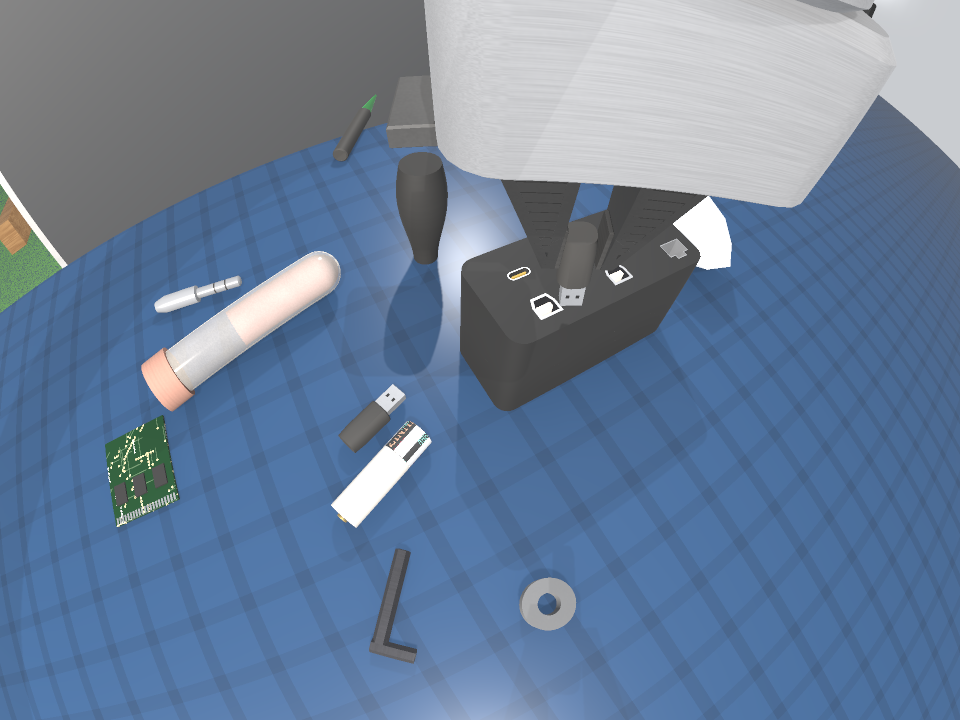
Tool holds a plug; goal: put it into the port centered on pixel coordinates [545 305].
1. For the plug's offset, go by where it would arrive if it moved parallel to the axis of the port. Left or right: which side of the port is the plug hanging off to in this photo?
right
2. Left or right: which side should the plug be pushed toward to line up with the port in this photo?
left
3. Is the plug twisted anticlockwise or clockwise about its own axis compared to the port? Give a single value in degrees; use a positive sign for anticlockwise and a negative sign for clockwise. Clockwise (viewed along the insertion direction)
-30
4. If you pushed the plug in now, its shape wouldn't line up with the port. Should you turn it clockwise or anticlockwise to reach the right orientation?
Turn it anticlockwise.
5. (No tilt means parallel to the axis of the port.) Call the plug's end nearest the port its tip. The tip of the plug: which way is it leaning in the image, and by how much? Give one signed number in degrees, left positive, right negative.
-5°
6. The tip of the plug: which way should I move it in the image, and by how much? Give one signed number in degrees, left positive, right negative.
5°
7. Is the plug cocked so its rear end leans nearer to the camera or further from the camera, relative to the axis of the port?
nearer
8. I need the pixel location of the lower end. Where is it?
(569, 297)
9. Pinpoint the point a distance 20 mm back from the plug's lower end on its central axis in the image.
(575, 263)
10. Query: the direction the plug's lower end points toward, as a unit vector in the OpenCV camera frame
[0.07, 0.44, 0.89]
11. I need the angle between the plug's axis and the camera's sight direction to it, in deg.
35
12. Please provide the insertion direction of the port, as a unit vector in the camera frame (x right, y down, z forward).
[-0.05, 0.50, 0.86]
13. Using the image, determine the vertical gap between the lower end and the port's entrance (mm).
7.8
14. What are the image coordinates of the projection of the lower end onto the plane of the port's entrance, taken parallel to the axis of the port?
(565, 310)
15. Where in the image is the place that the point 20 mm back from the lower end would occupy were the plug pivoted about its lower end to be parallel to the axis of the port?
(582, 260)
